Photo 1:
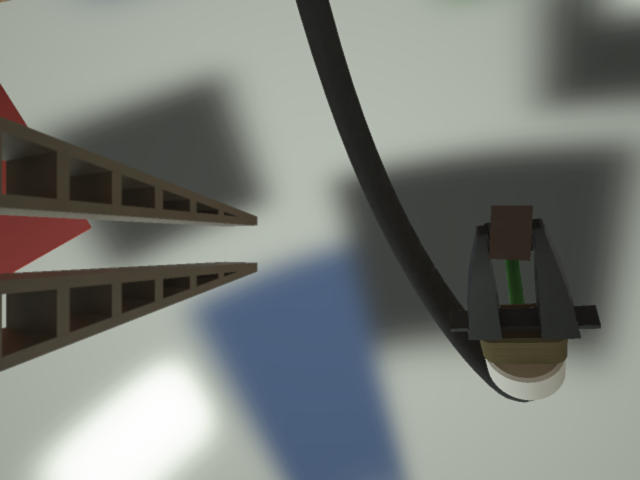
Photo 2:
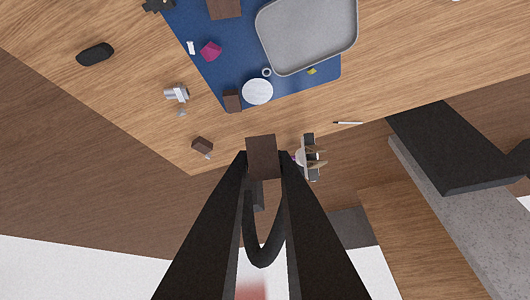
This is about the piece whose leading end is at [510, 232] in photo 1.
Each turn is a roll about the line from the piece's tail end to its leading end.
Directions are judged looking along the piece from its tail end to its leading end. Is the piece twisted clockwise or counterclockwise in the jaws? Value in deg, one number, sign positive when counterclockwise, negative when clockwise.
9
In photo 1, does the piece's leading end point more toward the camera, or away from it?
toward
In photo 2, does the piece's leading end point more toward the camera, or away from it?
away
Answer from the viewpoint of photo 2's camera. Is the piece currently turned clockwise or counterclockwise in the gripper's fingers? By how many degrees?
counterclockwise, 9°
